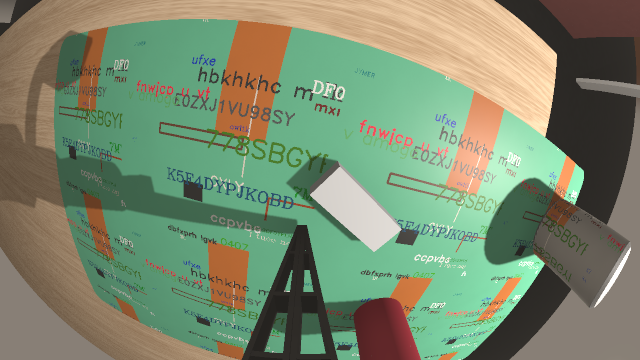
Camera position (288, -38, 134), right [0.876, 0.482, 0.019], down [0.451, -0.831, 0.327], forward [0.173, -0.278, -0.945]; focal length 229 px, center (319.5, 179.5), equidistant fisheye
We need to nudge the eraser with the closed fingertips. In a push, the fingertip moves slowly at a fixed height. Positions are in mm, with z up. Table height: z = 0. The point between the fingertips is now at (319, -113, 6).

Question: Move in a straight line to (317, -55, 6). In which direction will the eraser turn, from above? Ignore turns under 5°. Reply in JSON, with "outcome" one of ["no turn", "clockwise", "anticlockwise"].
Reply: {"outcome": "clockwise"}
